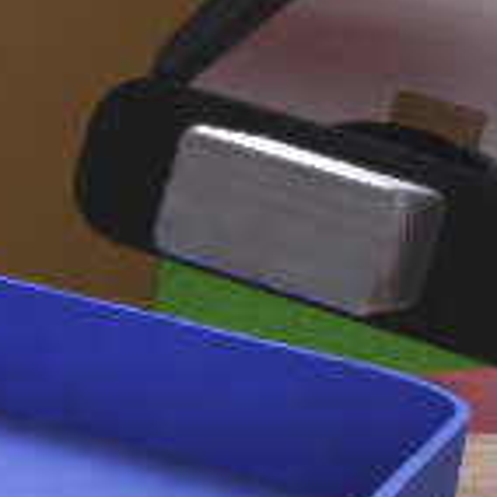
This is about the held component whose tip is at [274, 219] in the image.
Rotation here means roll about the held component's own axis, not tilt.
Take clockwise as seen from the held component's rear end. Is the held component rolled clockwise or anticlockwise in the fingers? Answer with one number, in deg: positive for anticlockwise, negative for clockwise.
-23
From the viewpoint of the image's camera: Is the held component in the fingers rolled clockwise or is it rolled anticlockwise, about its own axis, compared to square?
Anticlockwise
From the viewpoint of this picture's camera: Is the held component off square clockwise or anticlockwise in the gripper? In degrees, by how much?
Anticlockwise, 23°
